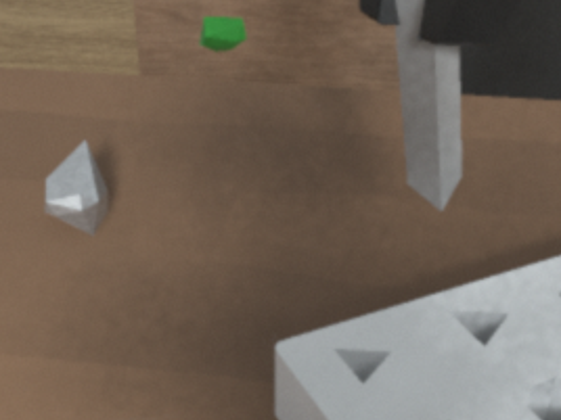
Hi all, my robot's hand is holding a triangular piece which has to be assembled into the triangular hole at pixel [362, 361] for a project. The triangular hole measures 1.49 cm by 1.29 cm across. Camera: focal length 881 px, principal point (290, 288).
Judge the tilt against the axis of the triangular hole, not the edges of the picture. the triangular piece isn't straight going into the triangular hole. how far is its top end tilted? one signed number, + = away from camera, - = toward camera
-13°
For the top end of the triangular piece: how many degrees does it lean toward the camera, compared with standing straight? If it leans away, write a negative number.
+13°
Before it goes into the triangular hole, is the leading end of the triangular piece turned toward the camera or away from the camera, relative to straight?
away
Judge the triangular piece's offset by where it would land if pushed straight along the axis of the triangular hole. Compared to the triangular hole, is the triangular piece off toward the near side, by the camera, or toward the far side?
Toward the far side, 11 mm.
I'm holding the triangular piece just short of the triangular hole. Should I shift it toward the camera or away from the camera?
I should shift it toward the camera.
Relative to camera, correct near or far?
Near
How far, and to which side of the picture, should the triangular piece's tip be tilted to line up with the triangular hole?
8° to the left
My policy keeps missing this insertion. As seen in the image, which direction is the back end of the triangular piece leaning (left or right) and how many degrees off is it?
Left, 8 degrees
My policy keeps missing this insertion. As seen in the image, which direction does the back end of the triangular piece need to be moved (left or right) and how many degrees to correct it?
Right, 8 degrees
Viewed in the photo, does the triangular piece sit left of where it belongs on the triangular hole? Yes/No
No
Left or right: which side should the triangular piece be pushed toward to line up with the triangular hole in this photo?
left
